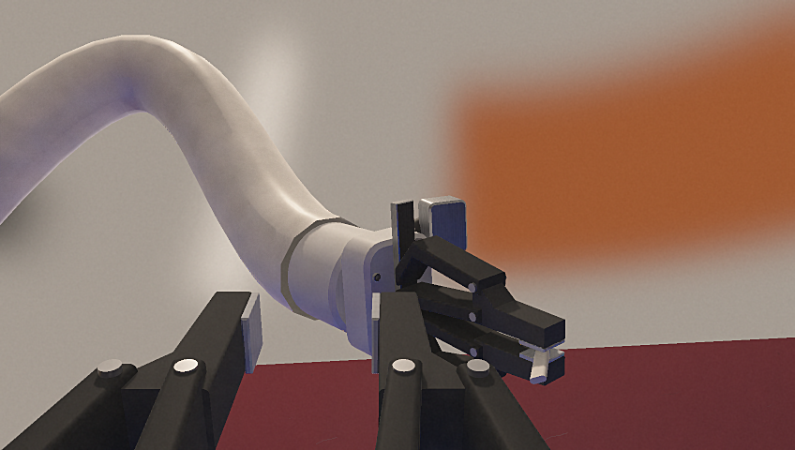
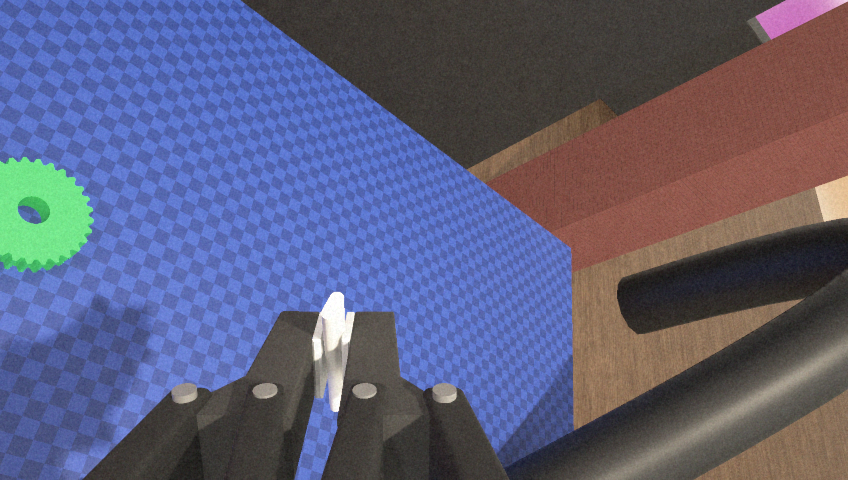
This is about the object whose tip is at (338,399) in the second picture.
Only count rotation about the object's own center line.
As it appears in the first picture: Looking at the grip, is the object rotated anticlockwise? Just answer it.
yes
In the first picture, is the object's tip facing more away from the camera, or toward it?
toward
